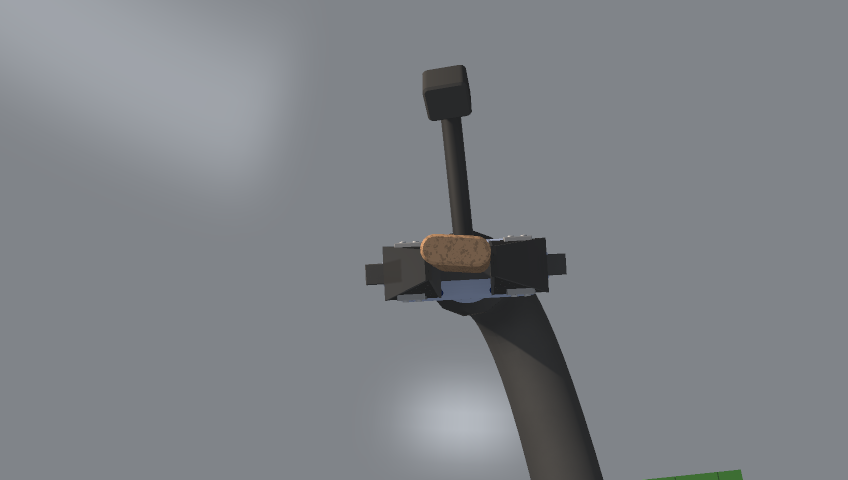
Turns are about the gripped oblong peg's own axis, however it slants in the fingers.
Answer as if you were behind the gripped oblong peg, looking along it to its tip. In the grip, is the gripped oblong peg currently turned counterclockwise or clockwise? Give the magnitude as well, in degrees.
counterclockwise, 6.3°
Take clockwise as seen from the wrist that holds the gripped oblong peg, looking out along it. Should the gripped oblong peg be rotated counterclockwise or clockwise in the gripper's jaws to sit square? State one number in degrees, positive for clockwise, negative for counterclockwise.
6.3
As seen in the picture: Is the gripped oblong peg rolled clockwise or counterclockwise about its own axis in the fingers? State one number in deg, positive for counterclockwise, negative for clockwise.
-6.3
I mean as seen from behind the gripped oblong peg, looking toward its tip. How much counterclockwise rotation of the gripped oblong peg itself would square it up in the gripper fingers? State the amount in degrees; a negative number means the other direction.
-6.3
